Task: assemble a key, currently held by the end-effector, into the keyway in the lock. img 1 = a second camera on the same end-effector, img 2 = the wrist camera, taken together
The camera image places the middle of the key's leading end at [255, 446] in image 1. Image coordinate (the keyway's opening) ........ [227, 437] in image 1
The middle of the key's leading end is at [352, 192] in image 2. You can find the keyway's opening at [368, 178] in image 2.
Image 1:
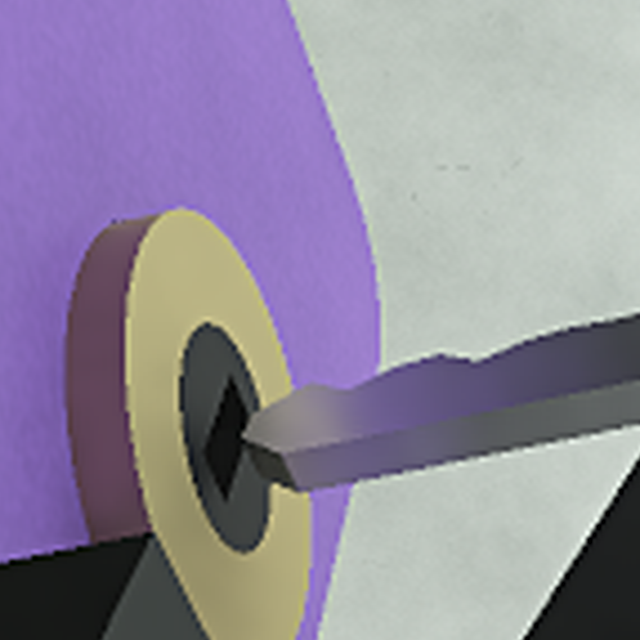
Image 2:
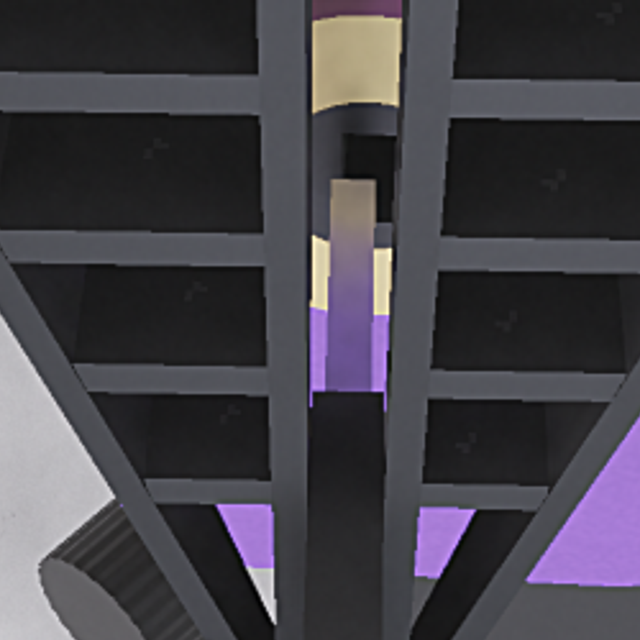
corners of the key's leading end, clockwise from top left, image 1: [251, 415], [269, 454], [259, 476], [241, 437]
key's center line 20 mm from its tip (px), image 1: [600, 375]
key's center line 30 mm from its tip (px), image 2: [344, 542]
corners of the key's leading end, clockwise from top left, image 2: [332, 179], [374, 179], [373, 205], [331, 204]
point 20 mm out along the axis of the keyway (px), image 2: [351, 417]
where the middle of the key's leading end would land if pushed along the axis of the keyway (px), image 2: [354, 178]
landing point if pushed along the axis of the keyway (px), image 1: [233, 450]

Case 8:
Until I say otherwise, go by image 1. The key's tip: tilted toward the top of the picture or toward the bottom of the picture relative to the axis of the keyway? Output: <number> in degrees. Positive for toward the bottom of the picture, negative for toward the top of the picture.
-1

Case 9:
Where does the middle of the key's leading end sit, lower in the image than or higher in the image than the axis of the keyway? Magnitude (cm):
lower, 0.08 cm

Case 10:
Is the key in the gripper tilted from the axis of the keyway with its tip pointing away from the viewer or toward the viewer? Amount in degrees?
away, 5 degrees
